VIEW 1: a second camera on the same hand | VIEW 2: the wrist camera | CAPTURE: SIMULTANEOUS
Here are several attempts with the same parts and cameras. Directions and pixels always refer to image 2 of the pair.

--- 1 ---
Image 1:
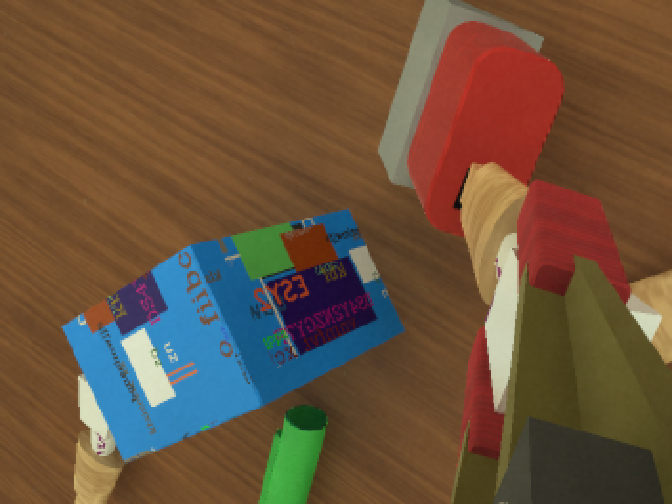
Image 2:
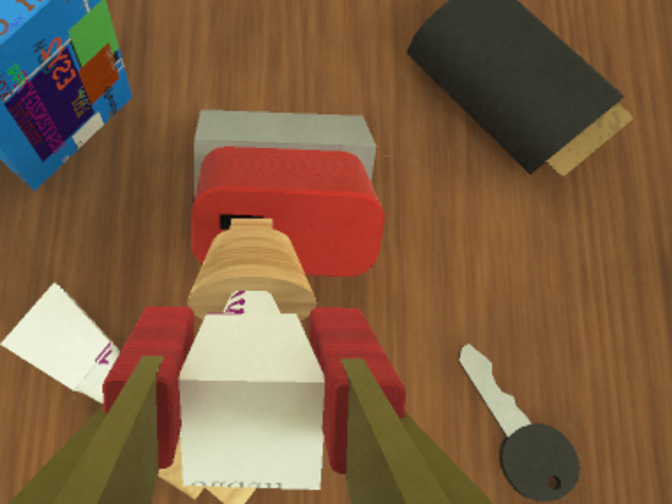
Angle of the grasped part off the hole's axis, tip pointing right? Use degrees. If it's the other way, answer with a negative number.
0.0
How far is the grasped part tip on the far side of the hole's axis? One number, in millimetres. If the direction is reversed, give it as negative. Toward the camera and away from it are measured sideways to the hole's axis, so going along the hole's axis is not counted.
-0.1
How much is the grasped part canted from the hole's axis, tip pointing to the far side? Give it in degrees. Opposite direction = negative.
0.0
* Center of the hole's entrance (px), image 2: (241, 222)

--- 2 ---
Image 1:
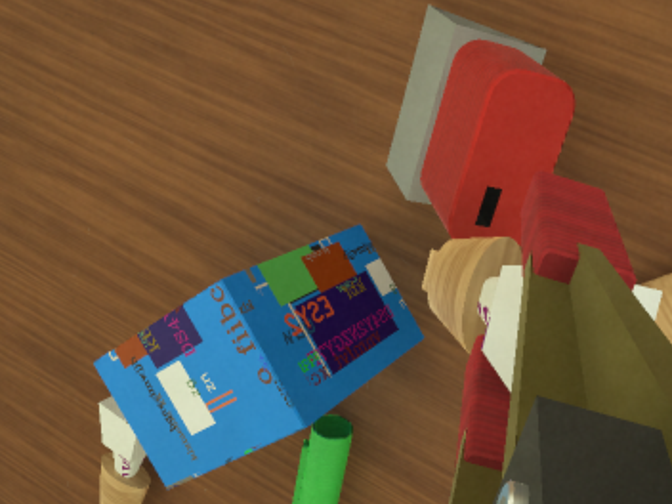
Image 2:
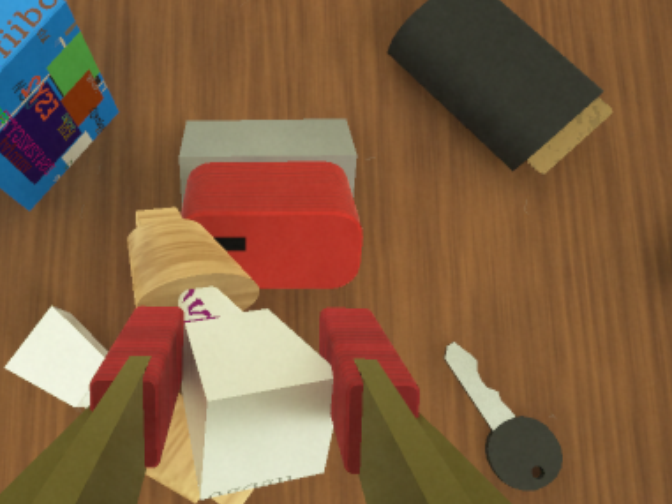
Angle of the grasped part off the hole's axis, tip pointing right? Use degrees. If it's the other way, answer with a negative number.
-20.5
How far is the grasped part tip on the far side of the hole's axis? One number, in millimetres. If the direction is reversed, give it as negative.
-10.3
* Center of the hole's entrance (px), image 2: (224, 244)

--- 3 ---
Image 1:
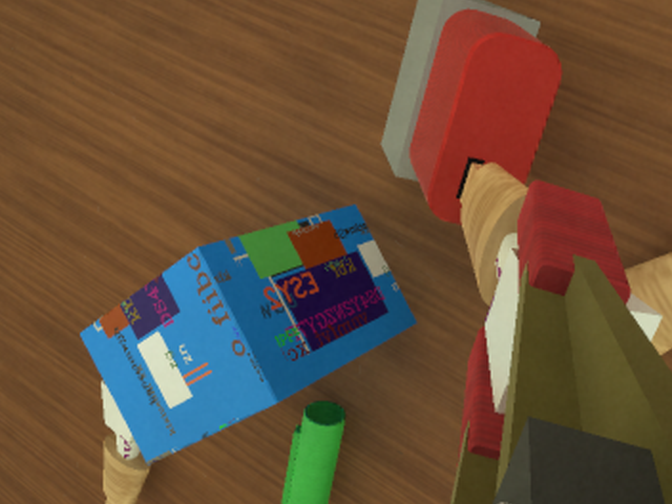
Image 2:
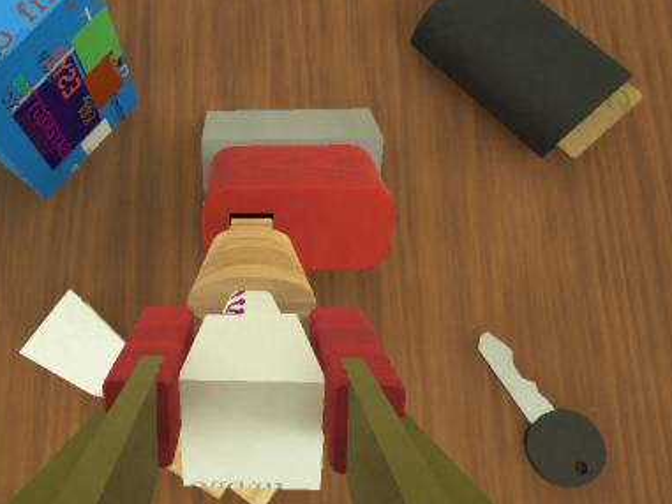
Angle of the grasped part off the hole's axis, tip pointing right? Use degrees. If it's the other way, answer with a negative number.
0.0
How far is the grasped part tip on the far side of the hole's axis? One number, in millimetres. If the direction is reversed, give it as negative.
0.0
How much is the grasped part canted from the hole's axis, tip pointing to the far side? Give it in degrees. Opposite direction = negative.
0.0
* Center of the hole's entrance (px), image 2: (251, 220)

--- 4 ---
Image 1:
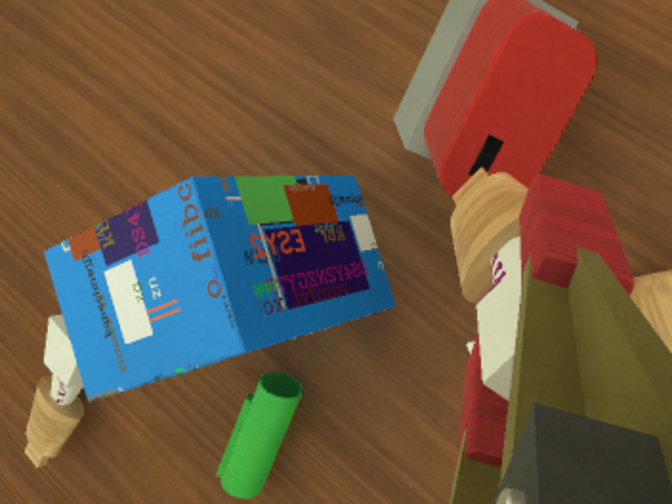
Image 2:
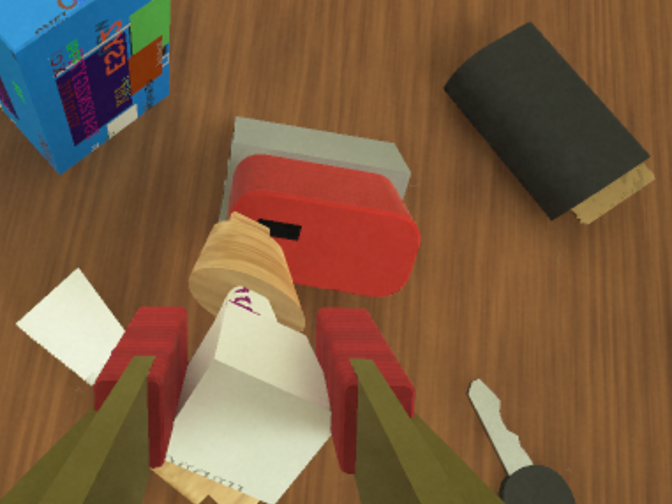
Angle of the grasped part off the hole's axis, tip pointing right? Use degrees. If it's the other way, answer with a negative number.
-0.1
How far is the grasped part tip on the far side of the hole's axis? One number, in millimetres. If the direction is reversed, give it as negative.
-2.0
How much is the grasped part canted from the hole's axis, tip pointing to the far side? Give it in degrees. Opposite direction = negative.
-2.3
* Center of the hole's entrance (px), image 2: (278, 229)

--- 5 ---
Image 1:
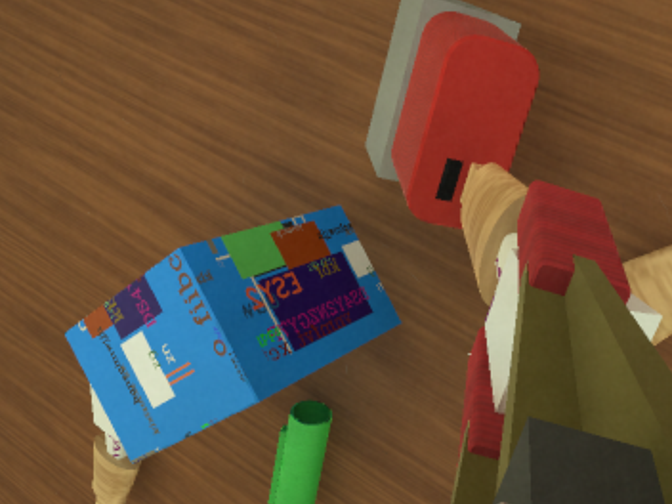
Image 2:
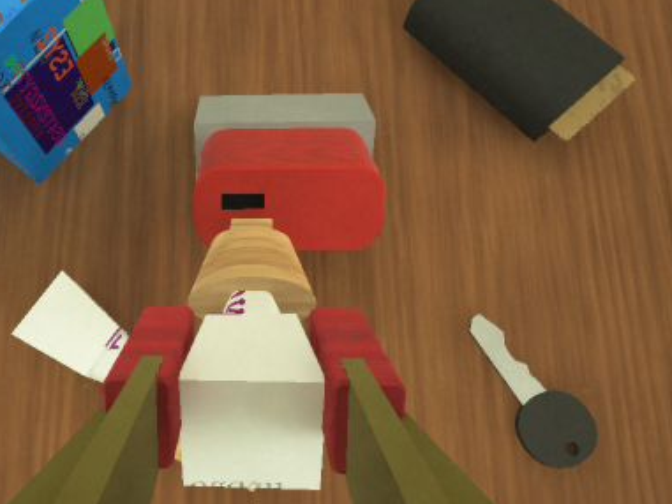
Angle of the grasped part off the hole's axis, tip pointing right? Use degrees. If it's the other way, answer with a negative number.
0.0
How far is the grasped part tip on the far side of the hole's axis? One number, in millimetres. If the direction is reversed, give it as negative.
4.9
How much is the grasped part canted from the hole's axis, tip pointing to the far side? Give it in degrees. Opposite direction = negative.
0.0
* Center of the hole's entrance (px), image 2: (242, 201)
